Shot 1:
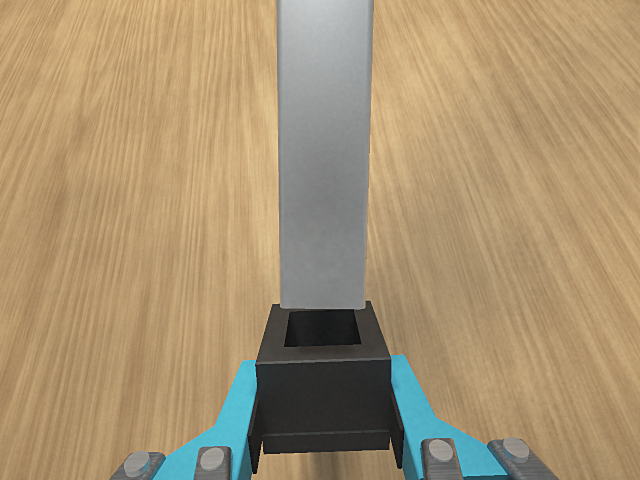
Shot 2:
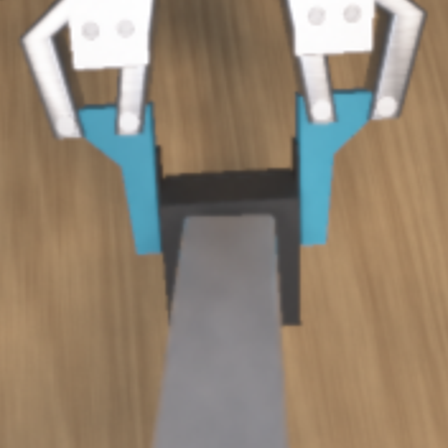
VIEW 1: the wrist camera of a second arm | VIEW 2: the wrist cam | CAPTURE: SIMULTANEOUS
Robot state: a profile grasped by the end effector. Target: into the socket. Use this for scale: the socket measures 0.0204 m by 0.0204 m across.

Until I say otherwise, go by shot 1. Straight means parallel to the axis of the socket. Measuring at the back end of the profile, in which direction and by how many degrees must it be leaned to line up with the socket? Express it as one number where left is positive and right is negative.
+2°
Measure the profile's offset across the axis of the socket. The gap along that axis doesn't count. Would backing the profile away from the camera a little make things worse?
No
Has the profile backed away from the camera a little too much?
No
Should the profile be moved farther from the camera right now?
Yes
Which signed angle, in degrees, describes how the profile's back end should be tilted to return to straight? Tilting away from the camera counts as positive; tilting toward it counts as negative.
-6°
